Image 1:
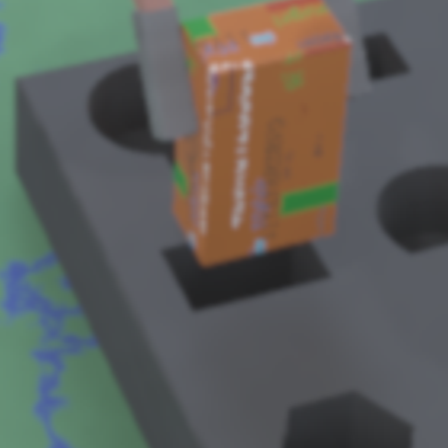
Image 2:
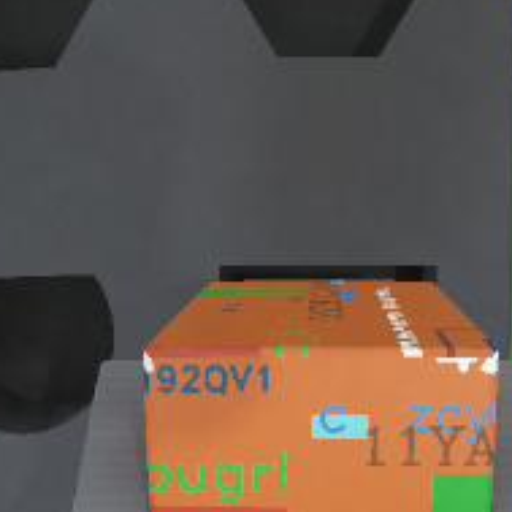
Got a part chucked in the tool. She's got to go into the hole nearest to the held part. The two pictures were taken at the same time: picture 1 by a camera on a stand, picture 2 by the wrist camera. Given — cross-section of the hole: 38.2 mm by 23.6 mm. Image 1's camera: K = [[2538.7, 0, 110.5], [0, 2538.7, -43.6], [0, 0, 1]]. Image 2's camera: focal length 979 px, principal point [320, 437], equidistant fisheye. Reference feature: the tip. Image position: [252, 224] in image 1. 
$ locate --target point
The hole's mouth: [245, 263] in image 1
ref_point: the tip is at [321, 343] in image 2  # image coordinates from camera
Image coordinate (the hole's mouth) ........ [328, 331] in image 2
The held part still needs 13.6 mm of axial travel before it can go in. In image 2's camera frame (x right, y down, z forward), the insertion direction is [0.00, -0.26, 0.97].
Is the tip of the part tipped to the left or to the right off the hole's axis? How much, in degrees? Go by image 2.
0 degrees
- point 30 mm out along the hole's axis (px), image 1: [251, 177]

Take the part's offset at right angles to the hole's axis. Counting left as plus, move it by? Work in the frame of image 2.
-1.2 mm

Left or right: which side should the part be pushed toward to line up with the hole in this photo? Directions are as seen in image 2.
right
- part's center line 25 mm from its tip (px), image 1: [258, 150]
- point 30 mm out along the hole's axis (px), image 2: [329, 362]
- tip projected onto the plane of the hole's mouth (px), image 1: [250, 263]

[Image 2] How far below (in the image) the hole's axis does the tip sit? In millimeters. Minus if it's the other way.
-0.2

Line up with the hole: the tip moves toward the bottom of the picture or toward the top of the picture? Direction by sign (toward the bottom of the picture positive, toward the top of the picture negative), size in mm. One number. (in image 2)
0.2
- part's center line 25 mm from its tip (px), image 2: [321, 374]
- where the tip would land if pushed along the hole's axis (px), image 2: [321, 330]
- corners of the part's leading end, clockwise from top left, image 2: [216, 285], [425, 285], [423, 400], [219, 400]
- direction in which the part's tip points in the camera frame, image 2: [0.00, -0.26, 0.96]
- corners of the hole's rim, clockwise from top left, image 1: [159, 249], [296, 216], [332, 277], [192, 313]
